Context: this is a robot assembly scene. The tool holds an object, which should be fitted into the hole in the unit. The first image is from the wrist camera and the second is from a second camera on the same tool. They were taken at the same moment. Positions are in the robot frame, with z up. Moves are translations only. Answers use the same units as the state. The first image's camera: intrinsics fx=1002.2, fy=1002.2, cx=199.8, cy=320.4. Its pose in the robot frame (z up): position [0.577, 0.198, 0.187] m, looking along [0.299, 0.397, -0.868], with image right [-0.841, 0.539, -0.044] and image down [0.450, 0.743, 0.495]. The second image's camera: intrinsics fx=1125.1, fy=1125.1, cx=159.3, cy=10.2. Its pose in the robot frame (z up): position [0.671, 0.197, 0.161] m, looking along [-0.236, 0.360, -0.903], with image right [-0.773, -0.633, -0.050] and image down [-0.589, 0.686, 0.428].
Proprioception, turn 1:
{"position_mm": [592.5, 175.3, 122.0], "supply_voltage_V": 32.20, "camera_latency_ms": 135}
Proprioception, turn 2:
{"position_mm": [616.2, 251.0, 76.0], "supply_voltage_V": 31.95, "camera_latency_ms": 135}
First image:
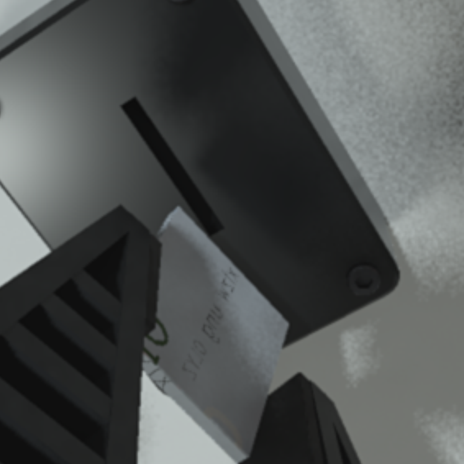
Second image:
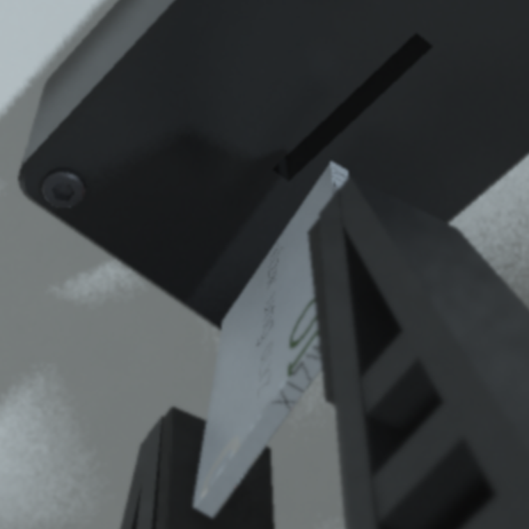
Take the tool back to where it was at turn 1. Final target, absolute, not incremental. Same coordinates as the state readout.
[592.5, 175.3, 122.0]
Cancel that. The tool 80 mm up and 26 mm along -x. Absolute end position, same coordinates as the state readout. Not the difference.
[590.2, 251.0, 156.0]
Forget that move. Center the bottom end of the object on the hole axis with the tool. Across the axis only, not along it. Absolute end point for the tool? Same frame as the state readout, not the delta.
[617.6, 236.8, 76.0]
